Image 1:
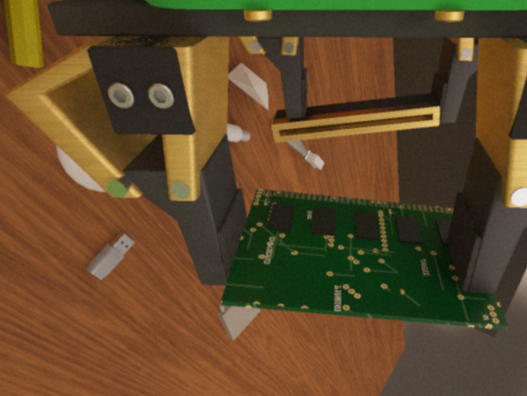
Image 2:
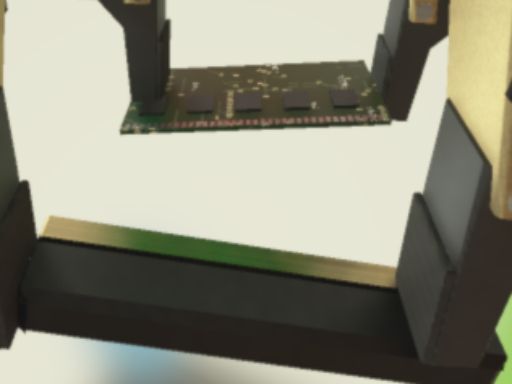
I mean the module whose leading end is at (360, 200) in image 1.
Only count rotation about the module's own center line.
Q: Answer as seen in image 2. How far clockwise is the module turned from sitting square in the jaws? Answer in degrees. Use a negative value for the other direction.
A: -6

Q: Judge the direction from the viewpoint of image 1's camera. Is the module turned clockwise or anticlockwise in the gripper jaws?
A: clockwise
